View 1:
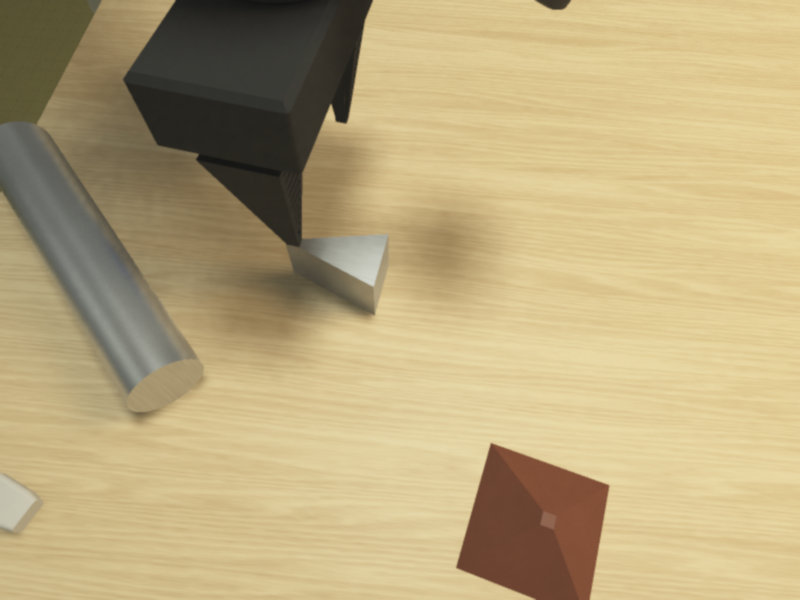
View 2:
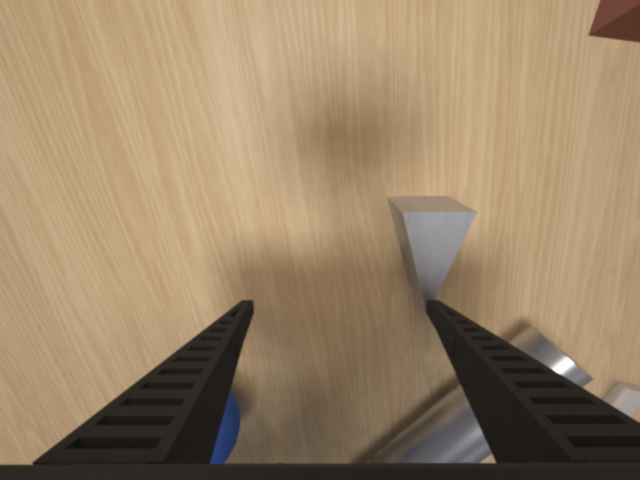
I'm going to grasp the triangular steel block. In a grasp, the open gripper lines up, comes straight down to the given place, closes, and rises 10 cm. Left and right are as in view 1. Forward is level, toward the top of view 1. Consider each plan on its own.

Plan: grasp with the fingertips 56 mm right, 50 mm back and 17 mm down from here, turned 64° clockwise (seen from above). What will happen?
A finger hits the triangular steel block on the way in.

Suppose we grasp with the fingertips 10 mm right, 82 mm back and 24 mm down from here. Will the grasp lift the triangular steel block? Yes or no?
No

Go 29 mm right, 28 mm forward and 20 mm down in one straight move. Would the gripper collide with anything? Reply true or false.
true

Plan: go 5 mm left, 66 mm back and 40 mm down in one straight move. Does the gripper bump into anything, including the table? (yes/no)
yes

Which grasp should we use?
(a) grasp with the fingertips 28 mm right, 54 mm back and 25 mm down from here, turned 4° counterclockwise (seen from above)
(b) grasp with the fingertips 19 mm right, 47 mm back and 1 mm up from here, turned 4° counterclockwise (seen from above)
(a)

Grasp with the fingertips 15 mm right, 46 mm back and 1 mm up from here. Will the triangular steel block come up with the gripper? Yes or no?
No

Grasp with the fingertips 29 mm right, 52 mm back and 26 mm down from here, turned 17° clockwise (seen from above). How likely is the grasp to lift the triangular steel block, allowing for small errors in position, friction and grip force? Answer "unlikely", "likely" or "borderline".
likely

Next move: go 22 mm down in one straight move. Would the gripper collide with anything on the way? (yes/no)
yes
